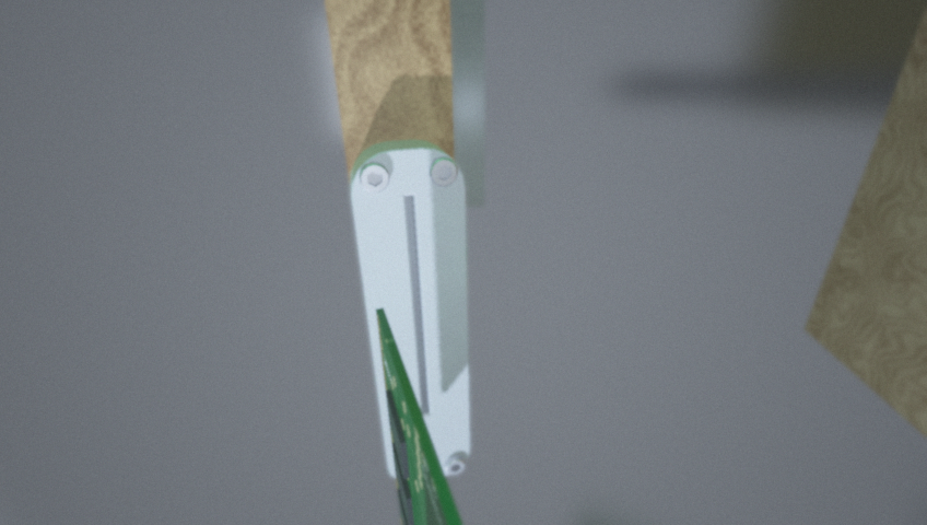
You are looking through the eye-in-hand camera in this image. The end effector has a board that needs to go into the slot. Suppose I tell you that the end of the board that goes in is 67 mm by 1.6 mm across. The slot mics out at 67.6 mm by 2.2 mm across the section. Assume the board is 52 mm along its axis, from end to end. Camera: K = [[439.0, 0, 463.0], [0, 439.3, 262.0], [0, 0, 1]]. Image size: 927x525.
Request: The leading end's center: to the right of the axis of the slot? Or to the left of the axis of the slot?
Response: left

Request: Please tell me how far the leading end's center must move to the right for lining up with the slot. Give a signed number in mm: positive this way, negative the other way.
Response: 12

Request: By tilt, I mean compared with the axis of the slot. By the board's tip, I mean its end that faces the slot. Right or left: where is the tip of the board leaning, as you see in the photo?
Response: left

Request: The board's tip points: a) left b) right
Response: a

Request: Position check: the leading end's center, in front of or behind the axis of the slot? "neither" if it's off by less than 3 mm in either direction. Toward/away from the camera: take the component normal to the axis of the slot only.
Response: behind

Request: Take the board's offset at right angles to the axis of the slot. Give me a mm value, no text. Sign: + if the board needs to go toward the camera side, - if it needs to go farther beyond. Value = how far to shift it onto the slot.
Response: 15

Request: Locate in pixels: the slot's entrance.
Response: x=419, y=319

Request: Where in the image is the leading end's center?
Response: x=393, y=429

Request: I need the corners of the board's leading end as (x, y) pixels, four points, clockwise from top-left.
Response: x=375, y=313, x=383, y=312, x=406, y=517, x=400, y=519

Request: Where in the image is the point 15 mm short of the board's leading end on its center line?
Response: x=407, y=483

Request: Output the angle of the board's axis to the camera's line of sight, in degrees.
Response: 46

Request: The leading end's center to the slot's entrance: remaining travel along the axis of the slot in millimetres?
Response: 20 mm

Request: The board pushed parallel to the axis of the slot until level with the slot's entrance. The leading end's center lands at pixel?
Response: x=384, y=374

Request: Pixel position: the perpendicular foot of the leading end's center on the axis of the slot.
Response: x=434, y=367

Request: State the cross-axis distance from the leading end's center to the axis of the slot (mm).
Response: 19
